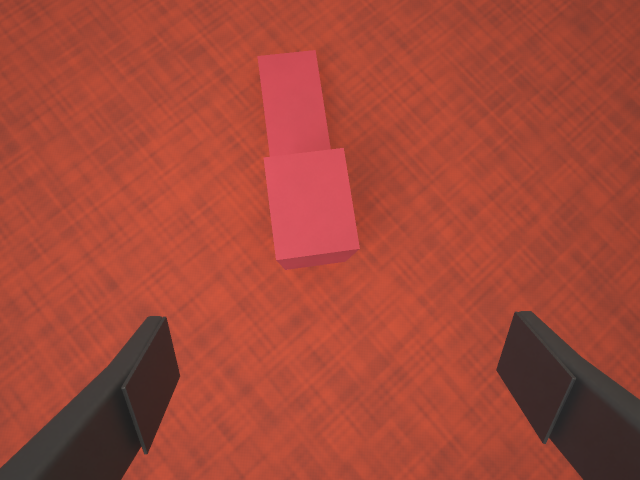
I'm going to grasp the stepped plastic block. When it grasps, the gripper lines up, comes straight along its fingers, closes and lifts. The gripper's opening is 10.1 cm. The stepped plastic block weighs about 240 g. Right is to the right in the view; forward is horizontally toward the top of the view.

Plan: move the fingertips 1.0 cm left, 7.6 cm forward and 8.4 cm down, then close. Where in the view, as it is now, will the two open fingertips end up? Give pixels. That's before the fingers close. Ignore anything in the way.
(222, 188) and (396, 188)

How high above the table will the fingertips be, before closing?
6.3 cm

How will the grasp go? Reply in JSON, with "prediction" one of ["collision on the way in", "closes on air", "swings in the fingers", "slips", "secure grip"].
{"prediction": "secure grip"}

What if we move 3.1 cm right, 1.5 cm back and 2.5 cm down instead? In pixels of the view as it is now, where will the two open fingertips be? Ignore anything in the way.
(283, 379) and (550, 374)

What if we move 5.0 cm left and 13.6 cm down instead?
(177, 317) and (324, 315)
